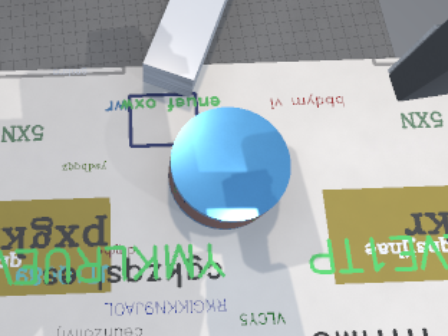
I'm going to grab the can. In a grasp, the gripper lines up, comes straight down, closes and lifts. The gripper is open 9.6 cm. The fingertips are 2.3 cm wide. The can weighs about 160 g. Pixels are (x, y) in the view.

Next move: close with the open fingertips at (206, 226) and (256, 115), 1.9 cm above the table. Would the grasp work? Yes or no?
Yes
